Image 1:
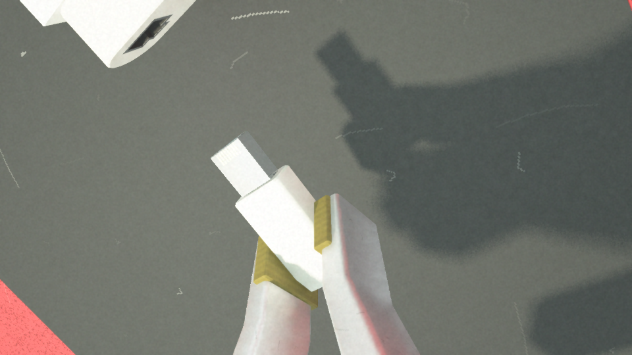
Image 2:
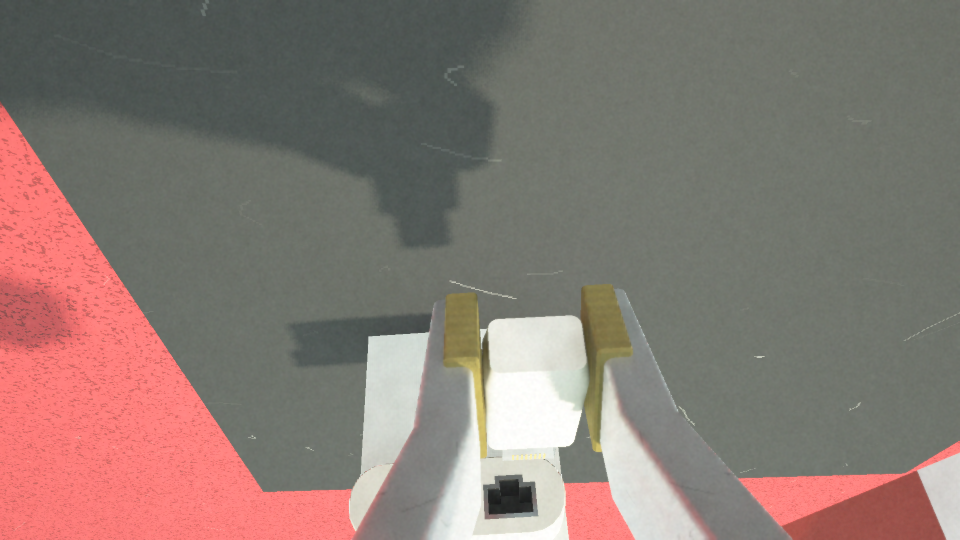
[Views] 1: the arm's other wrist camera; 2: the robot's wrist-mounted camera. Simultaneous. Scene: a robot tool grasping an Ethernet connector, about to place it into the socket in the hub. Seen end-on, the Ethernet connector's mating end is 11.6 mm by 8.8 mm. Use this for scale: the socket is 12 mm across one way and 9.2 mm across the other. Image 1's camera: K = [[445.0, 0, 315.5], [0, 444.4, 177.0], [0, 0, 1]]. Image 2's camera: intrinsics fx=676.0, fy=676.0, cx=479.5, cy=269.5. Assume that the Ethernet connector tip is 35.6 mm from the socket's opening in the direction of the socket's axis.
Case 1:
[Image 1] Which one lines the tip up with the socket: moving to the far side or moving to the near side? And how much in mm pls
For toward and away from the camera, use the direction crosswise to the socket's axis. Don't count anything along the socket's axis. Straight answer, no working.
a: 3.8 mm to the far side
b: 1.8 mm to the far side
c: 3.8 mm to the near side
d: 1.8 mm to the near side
c

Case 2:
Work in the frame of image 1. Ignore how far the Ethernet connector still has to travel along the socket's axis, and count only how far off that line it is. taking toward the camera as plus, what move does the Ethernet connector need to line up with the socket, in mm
+3.8 mm

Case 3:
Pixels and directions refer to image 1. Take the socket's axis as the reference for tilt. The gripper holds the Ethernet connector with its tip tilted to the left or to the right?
The tip is tilted to the right.

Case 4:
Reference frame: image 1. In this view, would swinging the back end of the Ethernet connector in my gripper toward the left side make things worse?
Yes

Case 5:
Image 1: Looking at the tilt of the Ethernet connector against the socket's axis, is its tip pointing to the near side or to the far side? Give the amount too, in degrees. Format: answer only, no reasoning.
1° to the far side

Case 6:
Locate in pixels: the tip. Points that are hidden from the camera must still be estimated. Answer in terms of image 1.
(228, 144)

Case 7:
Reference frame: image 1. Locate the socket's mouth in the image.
(147, 34)

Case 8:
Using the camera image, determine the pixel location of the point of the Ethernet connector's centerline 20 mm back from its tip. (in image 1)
(271, 197)

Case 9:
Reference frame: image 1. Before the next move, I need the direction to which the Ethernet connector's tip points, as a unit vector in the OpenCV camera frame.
[-0.59, -0.78, -0.20]

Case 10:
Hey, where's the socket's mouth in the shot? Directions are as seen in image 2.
(510, 500)

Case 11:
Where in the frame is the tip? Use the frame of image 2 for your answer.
(527, 445)

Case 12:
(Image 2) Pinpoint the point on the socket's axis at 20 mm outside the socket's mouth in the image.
(508, 476)

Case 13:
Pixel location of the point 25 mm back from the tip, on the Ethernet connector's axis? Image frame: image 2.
(530, 404)

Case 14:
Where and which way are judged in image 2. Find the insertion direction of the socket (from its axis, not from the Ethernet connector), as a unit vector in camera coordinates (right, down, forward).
[0.05, 0.58, 0.82]

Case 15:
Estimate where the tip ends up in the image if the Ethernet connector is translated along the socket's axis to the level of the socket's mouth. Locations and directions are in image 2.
(526, 493)

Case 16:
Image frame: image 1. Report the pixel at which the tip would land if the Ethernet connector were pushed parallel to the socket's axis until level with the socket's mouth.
(141, 43)

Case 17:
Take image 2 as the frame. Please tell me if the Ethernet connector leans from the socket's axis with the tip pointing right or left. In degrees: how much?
1° left

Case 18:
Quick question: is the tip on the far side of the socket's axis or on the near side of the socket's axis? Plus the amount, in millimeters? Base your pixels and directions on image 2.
1.9 mm to the far side

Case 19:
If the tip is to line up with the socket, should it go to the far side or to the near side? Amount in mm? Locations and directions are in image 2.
1.9 mm to the near side
